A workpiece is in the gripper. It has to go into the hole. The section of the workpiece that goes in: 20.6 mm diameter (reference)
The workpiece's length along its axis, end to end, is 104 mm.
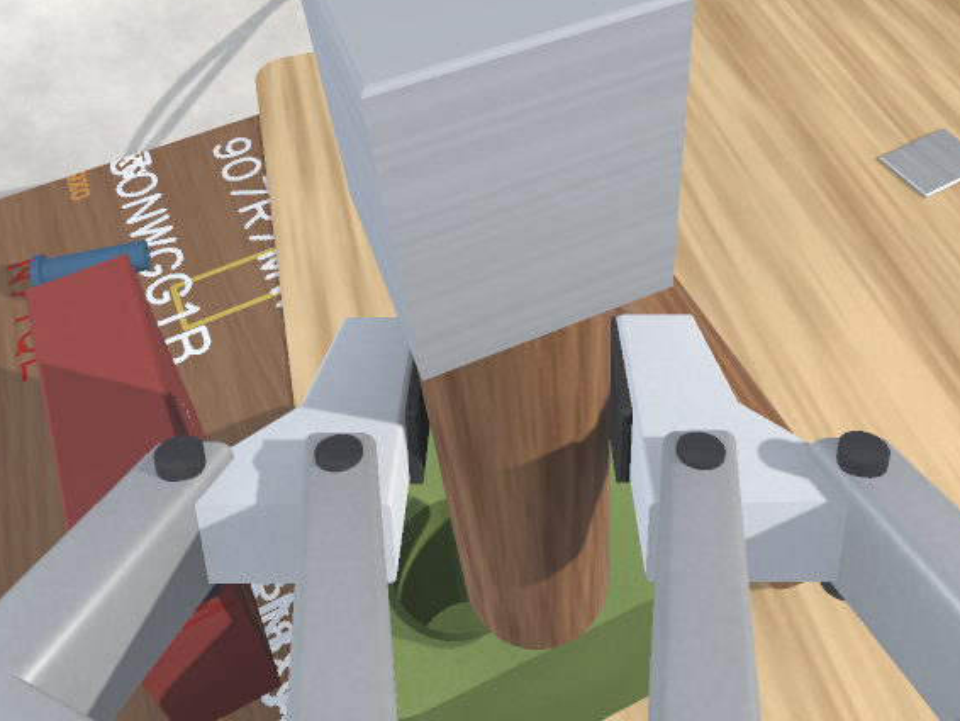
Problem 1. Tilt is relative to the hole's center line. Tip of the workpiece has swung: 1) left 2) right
2

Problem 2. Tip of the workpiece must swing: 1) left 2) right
1

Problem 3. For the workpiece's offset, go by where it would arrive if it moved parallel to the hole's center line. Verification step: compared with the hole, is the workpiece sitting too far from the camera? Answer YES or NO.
NO

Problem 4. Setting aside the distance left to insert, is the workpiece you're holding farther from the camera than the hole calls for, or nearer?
Nearer

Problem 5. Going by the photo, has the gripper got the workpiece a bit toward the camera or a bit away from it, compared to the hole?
A bit toward the camera, 7.2 mm.

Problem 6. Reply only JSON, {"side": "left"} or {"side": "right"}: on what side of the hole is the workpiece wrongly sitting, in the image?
{"side": "right"}
